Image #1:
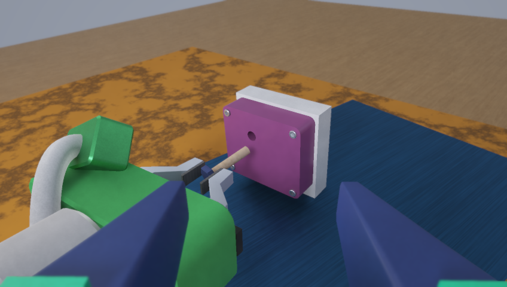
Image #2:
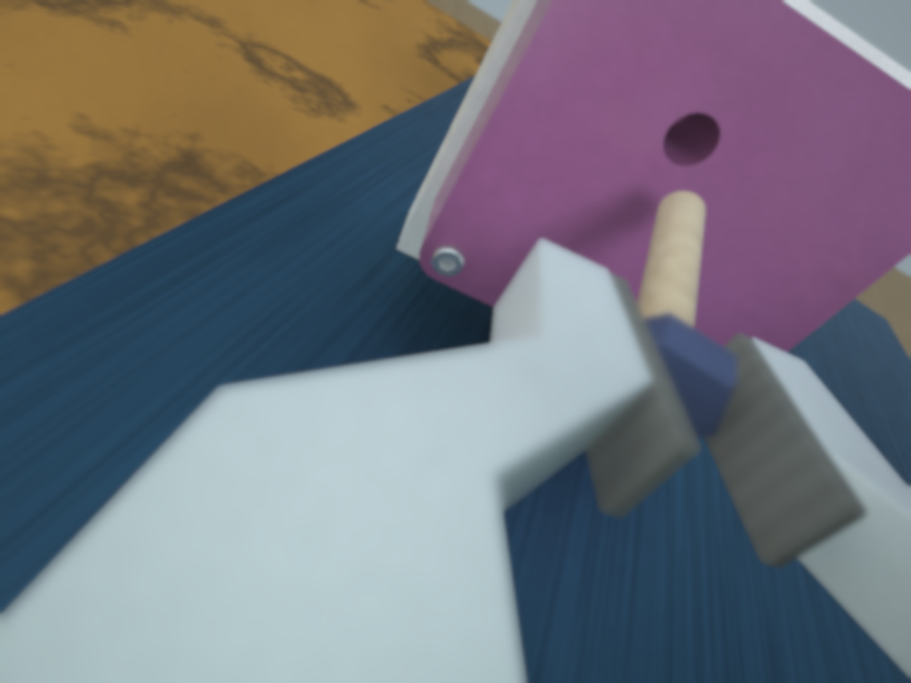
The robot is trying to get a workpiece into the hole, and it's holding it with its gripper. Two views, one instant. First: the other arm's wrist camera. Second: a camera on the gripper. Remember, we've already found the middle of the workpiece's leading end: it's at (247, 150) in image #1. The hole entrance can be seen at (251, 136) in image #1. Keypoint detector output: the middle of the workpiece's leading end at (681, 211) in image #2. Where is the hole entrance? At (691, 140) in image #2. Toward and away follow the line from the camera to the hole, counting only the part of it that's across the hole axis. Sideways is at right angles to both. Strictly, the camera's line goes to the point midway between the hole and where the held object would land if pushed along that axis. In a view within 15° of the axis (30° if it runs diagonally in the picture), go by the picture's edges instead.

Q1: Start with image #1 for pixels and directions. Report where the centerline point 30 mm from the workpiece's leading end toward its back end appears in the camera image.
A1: (216, 170)

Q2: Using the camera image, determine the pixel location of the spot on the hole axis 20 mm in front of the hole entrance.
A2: (234, 147)

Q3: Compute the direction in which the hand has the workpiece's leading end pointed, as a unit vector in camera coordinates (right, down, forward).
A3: [0.75, -0.51, 0.43]

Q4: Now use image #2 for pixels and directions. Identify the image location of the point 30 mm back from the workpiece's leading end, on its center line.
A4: (660, 341)

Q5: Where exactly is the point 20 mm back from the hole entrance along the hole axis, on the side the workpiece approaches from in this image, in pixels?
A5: (726, 198)

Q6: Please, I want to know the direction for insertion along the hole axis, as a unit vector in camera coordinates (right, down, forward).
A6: [0.10, -0.64, 0.76]

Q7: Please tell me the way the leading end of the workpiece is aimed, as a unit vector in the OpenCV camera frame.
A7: [0.35, -0.66, 0.67]

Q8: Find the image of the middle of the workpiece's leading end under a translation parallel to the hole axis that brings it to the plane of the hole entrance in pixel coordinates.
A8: (669, 186)

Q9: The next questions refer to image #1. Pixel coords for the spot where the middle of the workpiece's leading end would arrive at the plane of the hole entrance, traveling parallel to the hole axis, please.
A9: (254, 145)

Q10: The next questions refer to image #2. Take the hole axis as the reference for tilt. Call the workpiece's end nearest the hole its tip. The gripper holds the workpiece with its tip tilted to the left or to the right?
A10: The tip is tilted to the right.

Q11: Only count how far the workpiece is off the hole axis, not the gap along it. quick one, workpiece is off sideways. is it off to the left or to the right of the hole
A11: to the left

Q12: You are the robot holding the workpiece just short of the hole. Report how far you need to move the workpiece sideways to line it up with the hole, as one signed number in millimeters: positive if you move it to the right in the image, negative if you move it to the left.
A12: +5.7 mm

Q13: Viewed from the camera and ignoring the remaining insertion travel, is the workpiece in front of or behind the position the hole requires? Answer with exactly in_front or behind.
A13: behind

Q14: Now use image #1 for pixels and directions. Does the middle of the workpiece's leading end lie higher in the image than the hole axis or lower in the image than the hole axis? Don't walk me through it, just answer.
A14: Lower

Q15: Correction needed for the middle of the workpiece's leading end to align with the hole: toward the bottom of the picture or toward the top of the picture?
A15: Up
